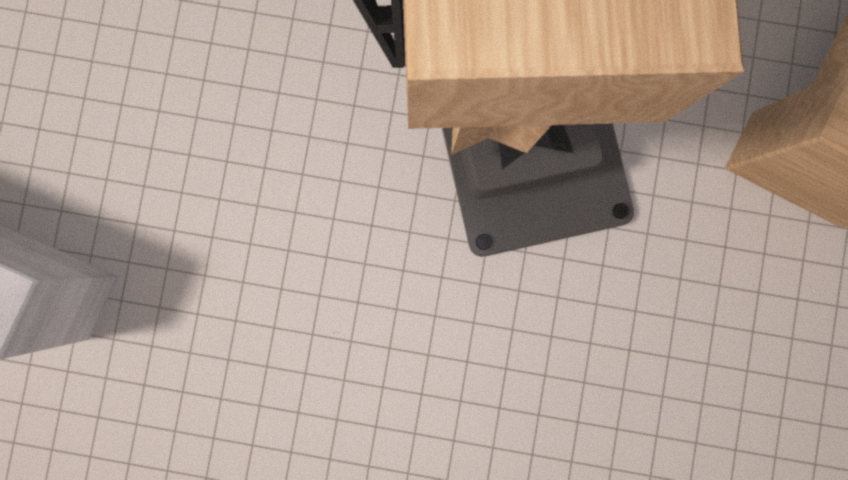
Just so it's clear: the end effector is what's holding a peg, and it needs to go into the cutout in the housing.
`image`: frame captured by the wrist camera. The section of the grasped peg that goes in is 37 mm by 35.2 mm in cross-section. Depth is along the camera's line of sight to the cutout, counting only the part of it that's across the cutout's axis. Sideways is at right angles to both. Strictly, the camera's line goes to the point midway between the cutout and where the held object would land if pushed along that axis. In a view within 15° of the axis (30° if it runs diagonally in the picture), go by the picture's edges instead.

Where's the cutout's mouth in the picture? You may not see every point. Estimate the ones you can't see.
[526, 112]
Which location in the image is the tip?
[485, 104]
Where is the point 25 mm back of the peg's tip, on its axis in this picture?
[500, 71]
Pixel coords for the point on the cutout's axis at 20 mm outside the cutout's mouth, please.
[539, 93]
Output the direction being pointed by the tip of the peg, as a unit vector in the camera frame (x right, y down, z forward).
[-0.03, 0.09, 1.00]
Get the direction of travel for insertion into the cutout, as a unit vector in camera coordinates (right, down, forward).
[0.01, 0.05, 1.00]
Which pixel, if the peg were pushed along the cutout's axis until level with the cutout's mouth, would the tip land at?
[481, 117]
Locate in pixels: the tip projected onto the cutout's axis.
[535, 98]
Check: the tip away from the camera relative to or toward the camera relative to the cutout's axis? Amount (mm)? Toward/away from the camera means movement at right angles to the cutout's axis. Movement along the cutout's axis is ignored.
8.4 mm toward
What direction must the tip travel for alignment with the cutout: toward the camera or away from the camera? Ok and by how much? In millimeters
8.4 mm away
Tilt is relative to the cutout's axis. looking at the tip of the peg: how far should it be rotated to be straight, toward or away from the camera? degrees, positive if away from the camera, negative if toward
+3°
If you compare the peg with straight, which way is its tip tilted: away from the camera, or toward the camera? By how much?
Toward the camera, 3 degrees
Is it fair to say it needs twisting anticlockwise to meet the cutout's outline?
Yes
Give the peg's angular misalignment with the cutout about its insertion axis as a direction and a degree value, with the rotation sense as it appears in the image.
clockwise 11 deg
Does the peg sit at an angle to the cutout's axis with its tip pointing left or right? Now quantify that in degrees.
1° left
